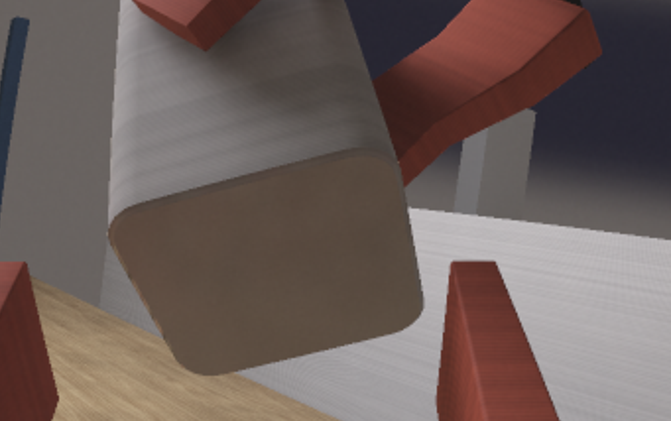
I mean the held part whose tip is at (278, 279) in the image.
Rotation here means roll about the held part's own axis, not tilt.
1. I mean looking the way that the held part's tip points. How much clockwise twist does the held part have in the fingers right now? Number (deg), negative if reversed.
-16
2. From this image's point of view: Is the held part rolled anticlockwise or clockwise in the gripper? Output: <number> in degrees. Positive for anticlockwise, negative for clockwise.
-16
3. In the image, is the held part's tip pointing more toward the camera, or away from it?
Toward
